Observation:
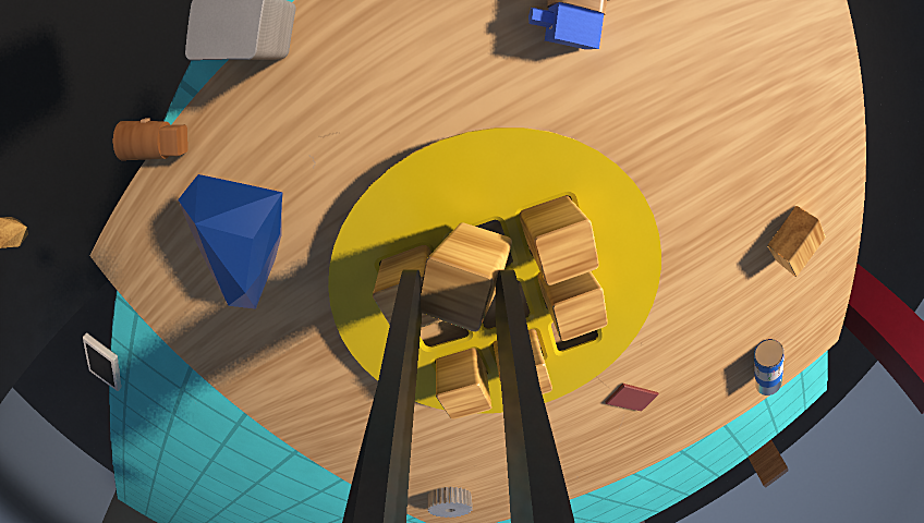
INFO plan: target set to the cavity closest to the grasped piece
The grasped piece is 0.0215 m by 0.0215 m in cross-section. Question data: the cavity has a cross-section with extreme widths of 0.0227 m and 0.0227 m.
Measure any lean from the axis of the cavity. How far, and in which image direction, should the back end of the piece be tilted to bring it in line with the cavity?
19° to the right
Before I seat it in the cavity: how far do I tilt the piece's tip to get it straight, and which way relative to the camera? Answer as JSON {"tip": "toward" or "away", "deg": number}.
{"tip": "toward", "deg": 9}
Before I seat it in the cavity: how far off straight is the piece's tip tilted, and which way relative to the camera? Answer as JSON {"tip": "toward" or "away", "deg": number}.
{"tip": "away", "deg": 9}
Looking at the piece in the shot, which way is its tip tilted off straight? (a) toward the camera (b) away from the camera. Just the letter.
b
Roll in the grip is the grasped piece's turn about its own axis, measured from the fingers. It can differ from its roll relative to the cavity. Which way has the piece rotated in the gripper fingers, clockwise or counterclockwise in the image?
Clockwise
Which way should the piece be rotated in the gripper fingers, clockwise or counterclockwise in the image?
Counterclockwise
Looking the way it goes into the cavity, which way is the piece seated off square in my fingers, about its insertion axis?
Clockwise
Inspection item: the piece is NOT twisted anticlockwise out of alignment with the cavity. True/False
True
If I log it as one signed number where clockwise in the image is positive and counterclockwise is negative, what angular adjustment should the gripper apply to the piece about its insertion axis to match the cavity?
-32°
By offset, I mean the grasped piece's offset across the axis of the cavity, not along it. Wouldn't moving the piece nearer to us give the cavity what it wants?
No
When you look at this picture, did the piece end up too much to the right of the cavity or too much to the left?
left
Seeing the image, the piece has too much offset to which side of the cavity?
The left
